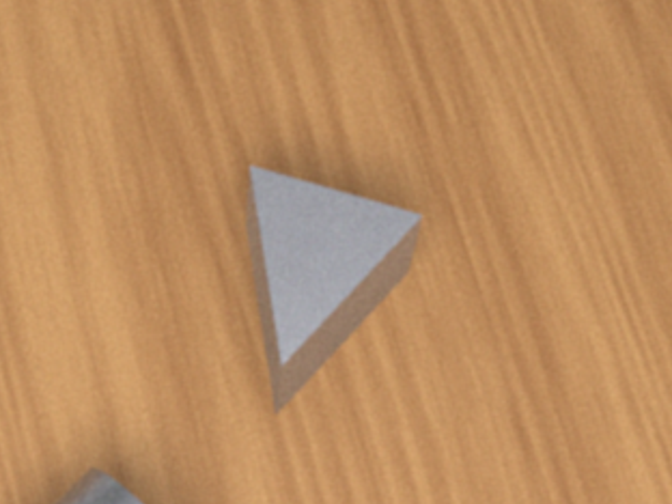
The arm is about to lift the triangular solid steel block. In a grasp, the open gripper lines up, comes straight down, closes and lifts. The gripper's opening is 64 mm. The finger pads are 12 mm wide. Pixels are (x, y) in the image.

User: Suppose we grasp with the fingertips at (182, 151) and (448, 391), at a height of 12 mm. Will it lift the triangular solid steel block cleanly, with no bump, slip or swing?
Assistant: Yes.
